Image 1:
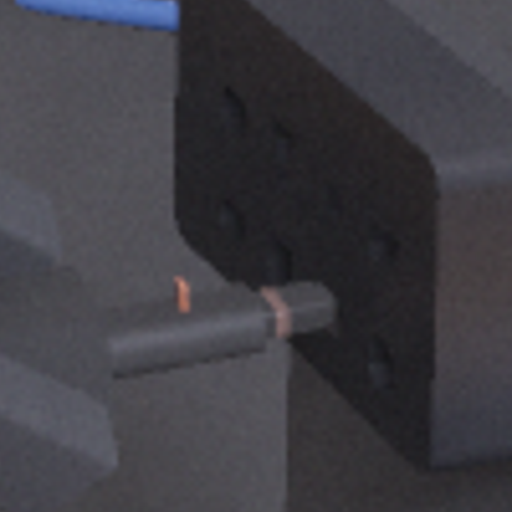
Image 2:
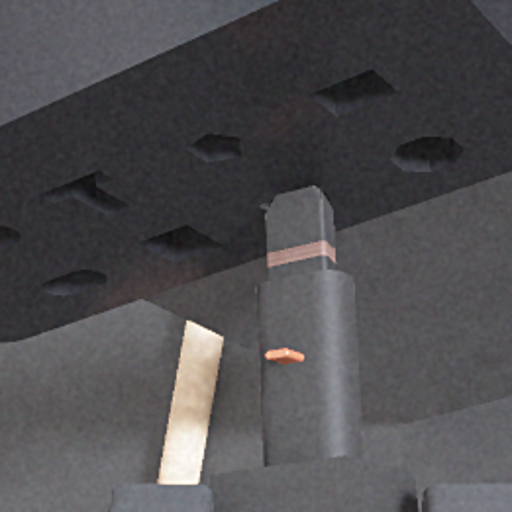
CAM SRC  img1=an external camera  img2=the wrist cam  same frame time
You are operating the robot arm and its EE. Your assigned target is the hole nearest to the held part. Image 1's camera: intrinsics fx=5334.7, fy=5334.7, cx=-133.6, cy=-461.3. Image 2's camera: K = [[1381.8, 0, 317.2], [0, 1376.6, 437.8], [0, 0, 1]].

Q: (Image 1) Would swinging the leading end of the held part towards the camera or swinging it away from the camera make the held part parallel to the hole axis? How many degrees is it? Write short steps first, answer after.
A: Leading end at [330, 303]
30 mm back along its center line: [79, 349]
If it were straight, that would be at [86, 336]
The difference has a component of 10.9 px away from the camera
At about 2.85 px/mm, that's 10.9 / 2.85 = 3.8 mm
Its rear end leans asin(3.8 / 30) = 7° that way, so its leading end points towards the camera
=> away, 7 degrees

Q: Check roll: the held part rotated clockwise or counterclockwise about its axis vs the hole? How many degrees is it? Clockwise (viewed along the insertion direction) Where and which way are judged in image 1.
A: clockwise, 1 degree

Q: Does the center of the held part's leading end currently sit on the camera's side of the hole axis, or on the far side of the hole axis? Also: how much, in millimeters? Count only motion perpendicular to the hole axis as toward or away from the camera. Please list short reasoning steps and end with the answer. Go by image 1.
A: Image 1: leading end at [330, 303], hole at [329, 314]
Image 2: leading end at [301, 194], hole at [297, 201]
Let g be the gap along the axis, d the offset away from image 1's camera, and s the offset downward in image 1
s ≈ -1.3 mm
In image 1 it looks -0.3 mm out along the axis: 0.93 g + 0.37 d = -0.3
In image 2 it looks 0.4 mm across the axis (right is positive): -0.57 d + 0.82 s = 0.4
Solving: g = 0.7 mm, d = -2.6 mm
=> camera's side, 2.6 mm

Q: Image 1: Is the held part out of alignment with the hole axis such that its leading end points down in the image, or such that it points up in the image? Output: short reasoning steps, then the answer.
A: Leading end at [330, 303]
30 mm back along its center line: [79, 349]
If it were straight, that would be at [86, 336]
The difference has a component of 12.3 px down in the image
At about 8.88 px/mm, that's 12.3 / 8.88 = 1.4 mm
Its rear end leans asin(1.4 / 30) = 3° that way, so its leading end points up in the image
=> up

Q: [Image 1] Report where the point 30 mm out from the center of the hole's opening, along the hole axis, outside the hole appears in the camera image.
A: [86, 347]

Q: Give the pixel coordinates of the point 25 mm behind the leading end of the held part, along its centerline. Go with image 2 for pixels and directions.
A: [312, 440]

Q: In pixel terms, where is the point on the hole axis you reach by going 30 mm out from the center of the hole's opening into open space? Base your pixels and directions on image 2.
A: [320, 483]

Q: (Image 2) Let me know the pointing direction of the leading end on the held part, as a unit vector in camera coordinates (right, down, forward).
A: [-0.05, -0.98, 0.17]

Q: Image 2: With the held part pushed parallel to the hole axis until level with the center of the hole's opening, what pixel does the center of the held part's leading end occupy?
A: [300, 188]

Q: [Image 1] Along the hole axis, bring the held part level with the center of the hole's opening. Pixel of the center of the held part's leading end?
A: [335, 302]

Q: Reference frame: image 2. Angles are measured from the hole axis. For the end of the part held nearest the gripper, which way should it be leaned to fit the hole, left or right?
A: right

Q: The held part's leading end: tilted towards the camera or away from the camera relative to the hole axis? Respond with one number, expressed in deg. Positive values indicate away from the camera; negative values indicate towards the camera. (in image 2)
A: -8

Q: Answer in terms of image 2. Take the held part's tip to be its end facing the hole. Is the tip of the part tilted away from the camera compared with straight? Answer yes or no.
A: no
